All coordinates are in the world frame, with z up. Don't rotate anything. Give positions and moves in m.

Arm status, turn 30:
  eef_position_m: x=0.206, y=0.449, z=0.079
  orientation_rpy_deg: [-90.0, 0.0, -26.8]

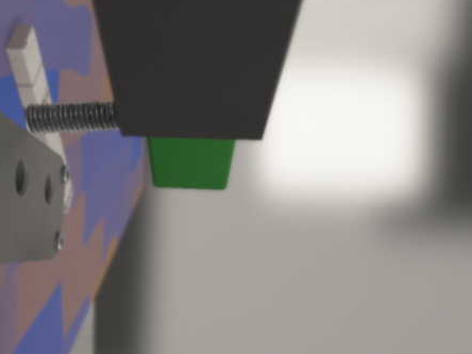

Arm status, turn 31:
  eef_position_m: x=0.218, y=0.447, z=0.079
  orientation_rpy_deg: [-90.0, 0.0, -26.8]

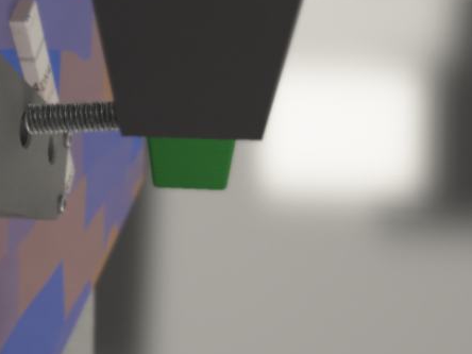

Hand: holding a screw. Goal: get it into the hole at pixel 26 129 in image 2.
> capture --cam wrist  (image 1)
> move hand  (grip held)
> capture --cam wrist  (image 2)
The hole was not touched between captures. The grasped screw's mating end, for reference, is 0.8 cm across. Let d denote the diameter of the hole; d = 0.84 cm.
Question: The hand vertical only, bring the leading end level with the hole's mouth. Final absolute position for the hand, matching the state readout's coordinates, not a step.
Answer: x=0.218, y=0.447, z=0.079
